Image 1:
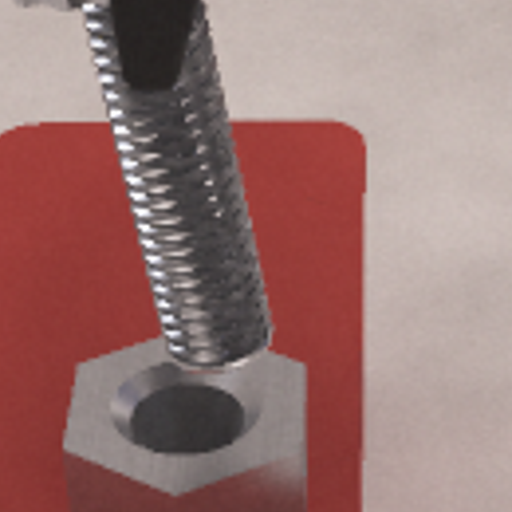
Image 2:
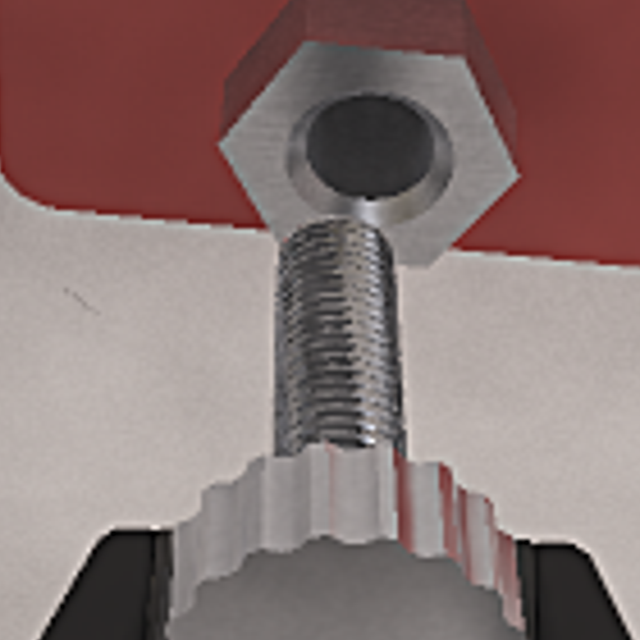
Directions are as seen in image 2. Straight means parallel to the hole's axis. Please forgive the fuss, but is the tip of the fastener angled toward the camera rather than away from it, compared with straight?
No
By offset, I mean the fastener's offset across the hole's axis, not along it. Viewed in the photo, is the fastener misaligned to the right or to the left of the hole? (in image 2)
Left
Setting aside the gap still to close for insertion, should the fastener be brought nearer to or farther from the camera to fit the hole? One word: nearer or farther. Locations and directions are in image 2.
nearer
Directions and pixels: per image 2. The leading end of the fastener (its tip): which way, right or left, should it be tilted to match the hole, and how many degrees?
Right, 2°
